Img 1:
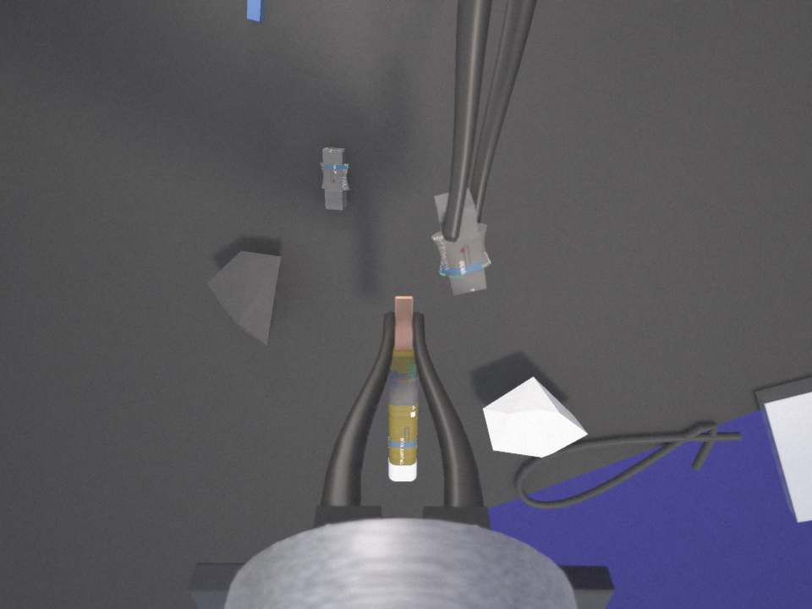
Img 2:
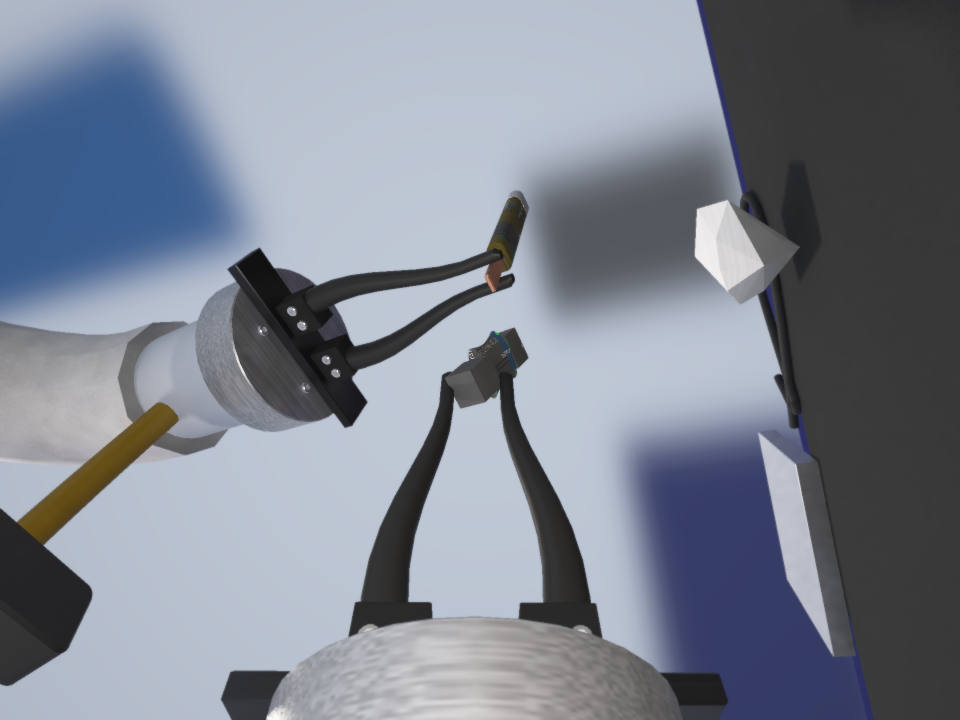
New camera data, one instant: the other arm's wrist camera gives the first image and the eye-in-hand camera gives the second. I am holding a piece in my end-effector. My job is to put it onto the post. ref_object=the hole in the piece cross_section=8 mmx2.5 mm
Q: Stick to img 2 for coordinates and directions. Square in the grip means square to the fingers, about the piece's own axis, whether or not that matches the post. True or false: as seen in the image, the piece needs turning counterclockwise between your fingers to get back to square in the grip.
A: False
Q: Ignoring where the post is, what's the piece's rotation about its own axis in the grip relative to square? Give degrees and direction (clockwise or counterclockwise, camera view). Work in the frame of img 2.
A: 29° counterclockwise
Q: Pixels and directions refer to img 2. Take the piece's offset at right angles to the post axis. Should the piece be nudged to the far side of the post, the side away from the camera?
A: No
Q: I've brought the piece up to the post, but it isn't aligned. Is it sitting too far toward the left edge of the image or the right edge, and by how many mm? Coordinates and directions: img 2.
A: The right edge, 15.3 mm
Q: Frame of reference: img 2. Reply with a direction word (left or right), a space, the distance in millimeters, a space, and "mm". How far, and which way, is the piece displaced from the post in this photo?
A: right 15.3 mm
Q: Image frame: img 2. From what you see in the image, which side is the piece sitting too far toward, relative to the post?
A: The right
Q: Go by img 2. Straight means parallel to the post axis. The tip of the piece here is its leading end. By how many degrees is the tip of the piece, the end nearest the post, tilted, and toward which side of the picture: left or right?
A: 19° to the right
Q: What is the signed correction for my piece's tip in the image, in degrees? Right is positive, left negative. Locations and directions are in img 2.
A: -19°
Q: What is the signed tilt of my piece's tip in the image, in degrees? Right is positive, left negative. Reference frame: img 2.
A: 19°
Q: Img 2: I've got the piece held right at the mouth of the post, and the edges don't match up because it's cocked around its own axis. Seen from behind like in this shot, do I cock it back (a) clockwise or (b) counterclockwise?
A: a
